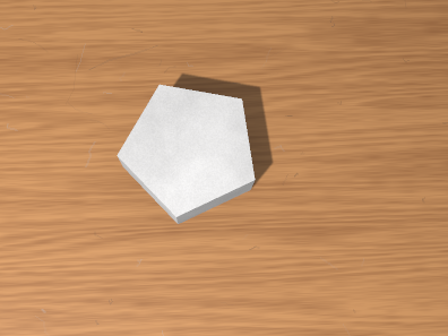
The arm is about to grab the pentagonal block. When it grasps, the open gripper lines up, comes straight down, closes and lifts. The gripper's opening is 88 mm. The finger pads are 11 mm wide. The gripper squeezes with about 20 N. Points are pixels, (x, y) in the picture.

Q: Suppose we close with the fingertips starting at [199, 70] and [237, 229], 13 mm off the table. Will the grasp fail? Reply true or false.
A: false
